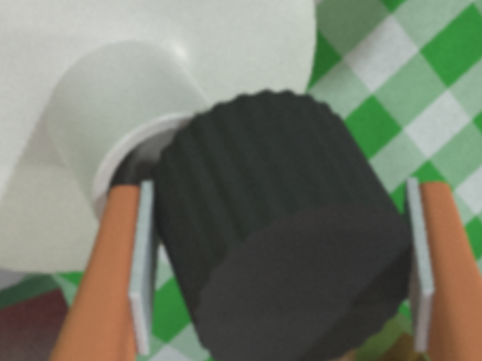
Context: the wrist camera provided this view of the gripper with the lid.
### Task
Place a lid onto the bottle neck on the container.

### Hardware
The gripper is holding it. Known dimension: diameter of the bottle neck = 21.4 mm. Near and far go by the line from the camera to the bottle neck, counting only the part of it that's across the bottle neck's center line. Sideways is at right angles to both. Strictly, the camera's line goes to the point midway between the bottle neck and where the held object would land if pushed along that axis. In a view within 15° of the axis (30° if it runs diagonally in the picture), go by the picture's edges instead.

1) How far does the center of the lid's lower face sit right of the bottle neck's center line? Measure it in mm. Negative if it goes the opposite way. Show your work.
Leading end at (251, 177), bottle neck at (170, 183)
Gap along the axis ≈ 2.7 mm
Pushed straight on, it lands at (243, 165)
Its miss has a component of 69.6 px right
Scale that way ≈ 7.56 px/mm
Offset = 69.6 / 7.56 = 9.2 mm
=> +9.2
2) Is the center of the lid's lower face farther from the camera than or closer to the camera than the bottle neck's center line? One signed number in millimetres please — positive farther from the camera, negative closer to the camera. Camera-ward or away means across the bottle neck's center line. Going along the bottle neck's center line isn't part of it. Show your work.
Leading end at (251, 177), bottle neck at (170, 183)
Gap along the axis ≈ 2.7 mm
Pushed straight on, it lands at (243, 165)
Its miss has a component of 27.3 px farther from the camera
Scale that way ≈ 5.48 px/mm
Offset = 27.3 / 5.48 = 5.0 mm
=> +5.0
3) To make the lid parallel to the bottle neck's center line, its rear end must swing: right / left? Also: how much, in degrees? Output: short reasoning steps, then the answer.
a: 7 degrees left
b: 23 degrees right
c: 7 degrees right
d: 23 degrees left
Leading end at (251, 177)
20 mm back along its center line: (303, 281)
If it were straight, that would be at (322, 271)
The difference has a component of 21.7 px left
At about 8.33 px/mm, that's 21.7 / 8.33 = 2.6 mm
Its rear end leans asin(2.6 / 20) = 7° that way, so its leading end points right
=> c
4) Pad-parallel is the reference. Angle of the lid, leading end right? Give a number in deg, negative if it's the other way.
-19
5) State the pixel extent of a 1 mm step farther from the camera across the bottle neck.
5.6
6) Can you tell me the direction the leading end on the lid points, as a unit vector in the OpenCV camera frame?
[-0.33, -0.63, 0.71]
